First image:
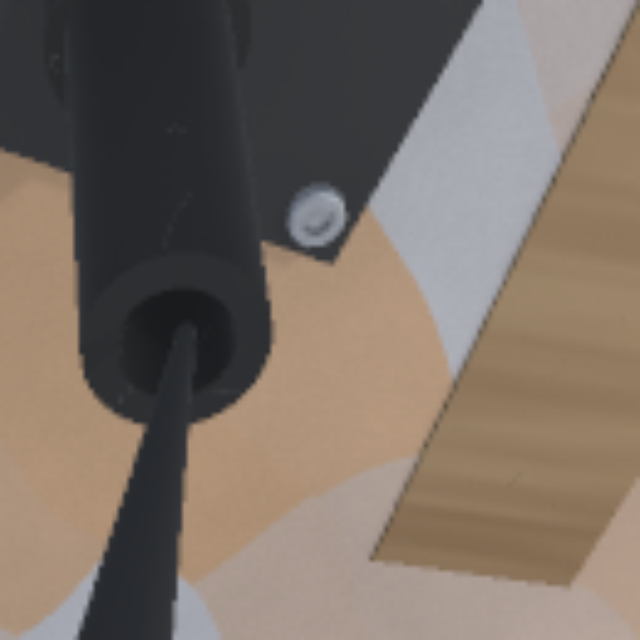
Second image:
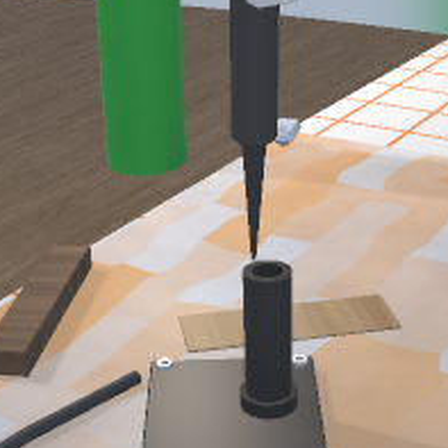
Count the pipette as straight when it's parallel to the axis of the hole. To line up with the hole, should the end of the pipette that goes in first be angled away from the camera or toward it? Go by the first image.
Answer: toward
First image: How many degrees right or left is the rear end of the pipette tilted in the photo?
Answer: 10° left.
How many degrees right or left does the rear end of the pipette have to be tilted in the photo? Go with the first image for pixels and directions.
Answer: 10° right.
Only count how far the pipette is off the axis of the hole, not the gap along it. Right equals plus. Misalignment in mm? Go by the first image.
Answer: 1 mm
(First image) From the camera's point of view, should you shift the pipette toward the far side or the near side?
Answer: The far side
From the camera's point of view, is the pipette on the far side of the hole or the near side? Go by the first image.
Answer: The near side
